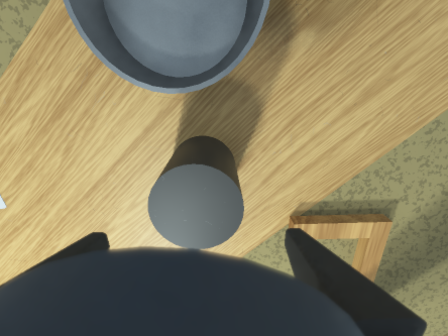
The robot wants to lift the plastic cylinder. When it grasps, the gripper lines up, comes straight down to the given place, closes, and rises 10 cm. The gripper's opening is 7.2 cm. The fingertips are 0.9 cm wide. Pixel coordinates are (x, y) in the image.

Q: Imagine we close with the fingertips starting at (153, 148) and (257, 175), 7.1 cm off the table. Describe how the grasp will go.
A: It slips out as the fingers close.
